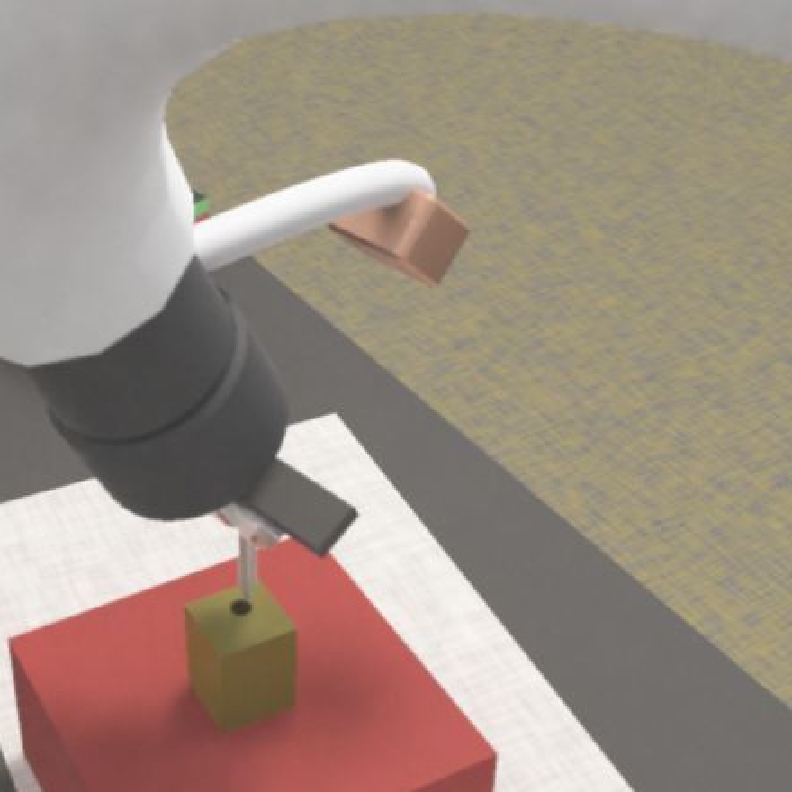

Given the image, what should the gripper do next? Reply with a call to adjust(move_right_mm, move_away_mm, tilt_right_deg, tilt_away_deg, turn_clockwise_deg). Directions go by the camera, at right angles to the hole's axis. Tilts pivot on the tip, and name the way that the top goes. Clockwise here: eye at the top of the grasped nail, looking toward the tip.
adjust(-2.2, -2.1, -1, 1, 0)
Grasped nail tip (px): (247, 601)
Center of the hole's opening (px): (241, 606)
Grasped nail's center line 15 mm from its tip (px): (247, 569)
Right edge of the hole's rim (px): (251, 606)
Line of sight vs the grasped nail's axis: 45°
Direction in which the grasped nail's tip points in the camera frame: [0.01, 0.82, 0.57]
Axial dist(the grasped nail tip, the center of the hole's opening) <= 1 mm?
Yes
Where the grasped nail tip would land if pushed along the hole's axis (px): (247, 602)
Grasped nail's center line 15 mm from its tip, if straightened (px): (246, 568)
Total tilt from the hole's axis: 1°
